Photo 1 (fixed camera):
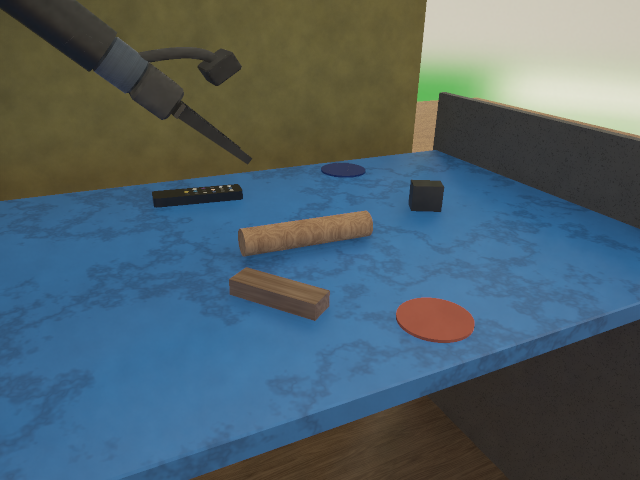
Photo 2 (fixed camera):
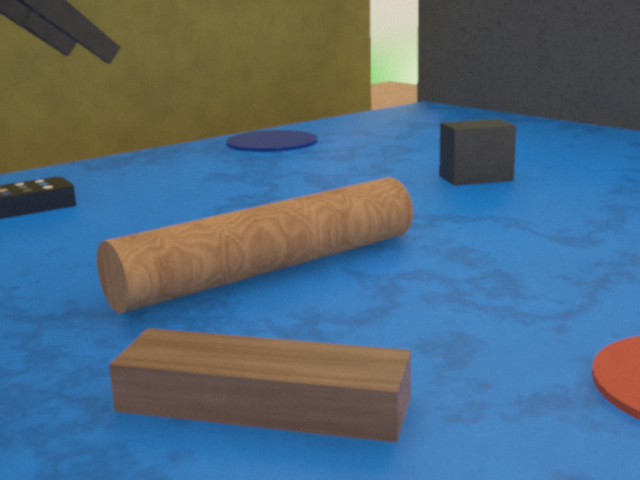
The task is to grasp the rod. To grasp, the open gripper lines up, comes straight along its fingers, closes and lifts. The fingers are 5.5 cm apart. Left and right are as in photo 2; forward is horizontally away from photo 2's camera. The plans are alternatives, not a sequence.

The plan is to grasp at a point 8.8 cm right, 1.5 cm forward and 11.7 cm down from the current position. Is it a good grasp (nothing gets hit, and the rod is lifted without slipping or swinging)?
Yes

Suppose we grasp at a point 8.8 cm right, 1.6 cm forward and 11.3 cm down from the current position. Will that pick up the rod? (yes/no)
yes

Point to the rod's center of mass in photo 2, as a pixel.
[268, 238]
